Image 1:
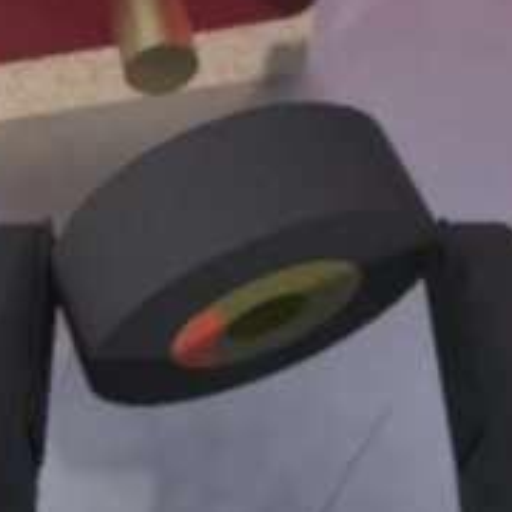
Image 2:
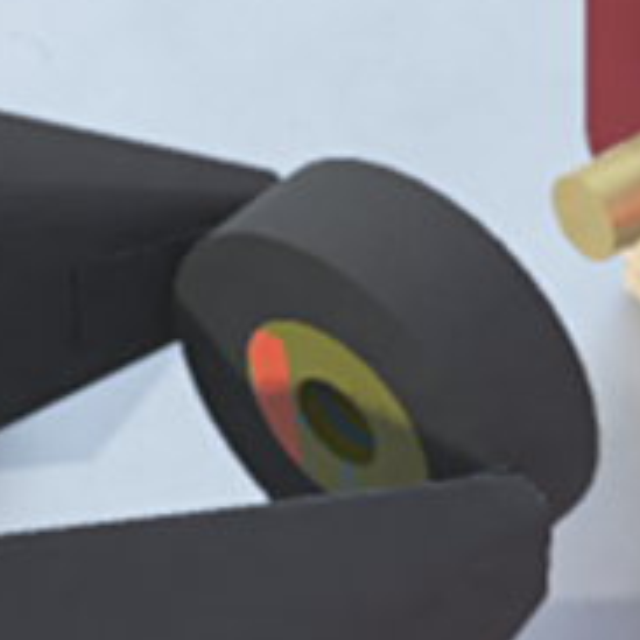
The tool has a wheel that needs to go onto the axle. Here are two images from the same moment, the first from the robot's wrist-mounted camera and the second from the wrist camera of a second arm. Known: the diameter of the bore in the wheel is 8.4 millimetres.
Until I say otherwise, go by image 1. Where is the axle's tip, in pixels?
[161, 70]
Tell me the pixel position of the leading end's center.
[218, 212]
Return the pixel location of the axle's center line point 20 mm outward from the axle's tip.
[201, 229]
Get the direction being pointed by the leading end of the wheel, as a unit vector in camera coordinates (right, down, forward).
[-0.35, -0.81, 0.47]
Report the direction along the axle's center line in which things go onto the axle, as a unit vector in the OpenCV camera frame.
[-0.18, -0.81, 0.55]
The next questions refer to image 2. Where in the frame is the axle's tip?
[582, 218]
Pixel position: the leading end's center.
[436, 337]
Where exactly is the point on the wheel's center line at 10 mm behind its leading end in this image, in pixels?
[351, 409]
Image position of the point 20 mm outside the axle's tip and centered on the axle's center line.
[392, 320]
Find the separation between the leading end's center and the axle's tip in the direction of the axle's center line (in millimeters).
17 mm
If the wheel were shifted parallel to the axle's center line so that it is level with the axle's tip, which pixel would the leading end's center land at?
[600, 248]
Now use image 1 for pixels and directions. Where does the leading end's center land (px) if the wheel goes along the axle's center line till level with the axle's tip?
[183, 77]
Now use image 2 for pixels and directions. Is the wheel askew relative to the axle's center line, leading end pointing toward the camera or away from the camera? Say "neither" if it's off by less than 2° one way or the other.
Away
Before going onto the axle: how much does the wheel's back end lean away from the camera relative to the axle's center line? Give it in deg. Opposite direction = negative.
-3.9
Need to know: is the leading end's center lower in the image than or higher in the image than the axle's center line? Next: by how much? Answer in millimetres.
Lower, 3 mm
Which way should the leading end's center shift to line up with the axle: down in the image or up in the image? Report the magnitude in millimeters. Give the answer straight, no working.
Up, 3 mm
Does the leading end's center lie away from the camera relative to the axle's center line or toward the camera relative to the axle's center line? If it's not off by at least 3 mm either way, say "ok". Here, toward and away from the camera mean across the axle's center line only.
ok
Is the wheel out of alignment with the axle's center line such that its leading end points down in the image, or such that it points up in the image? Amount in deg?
Up, 10.0°
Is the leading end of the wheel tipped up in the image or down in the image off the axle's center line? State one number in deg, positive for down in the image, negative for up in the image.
-10.0
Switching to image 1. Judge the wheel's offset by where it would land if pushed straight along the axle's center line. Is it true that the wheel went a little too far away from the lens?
Yes
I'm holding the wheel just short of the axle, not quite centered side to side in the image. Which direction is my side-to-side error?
Rightward.
